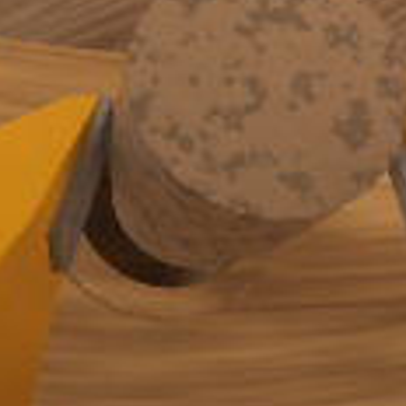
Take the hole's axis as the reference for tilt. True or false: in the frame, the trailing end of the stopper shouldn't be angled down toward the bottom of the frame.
False

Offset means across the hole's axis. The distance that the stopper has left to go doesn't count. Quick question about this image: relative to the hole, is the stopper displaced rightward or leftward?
It's displaced rightward.

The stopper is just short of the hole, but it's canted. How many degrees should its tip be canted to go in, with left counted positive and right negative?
+7°

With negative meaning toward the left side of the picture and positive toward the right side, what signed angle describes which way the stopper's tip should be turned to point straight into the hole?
-7°

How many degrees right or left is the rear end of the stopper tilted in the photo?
7° left.
